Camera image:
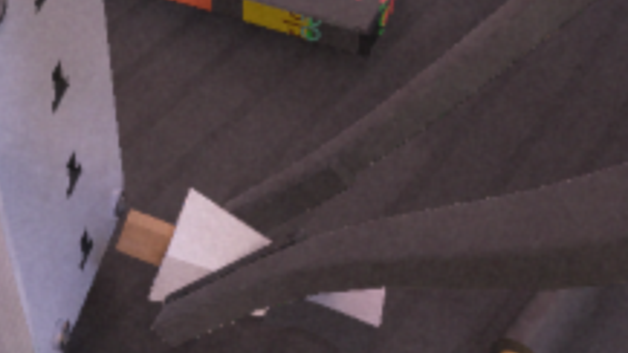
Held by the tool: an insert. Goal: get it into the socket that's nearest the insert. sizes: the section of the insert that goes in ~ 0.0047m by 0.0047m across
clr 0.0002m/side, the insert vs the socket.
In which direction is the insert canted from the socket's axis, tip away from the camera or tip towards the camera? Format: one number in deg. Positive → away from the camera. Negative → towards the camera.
-13
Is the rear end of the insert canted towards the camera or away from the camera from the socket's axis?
away
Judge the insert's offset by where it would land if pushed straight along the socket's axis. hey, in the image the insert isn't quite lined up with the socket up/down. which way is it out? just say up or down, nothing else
up
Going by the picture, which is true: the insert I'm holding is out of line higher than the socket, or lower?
higher
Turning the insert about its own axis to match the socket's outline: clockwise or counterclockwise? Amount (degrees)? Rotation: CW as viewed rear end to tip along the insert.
Can't tell exactly from this view: somewhere between 18° clockwise and 21° counterclockwise. A closer look or another angle would help.
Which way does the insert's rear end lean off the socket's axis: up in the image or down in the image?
down
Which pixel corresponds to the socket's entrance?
[85, 246]
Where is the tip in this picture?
[124, 225]
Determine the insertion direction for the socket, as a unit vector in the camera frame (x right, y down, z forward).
[-0.96, -0.17, 0.20]
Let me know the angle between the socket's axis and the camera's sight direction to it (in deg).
73
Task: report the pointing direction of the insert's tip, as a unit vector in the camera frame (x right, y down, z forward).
[-0.93, -0.36, -0.02]
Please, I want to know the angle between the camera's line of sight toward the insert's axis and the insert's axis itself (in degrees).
89
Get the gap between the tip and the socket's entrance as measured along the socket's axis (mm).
5
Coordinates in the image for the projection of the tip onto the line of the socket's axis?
[120, 253]
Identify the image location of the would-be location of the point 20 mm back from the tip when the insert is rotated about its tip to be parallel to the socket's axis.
[271, 254]
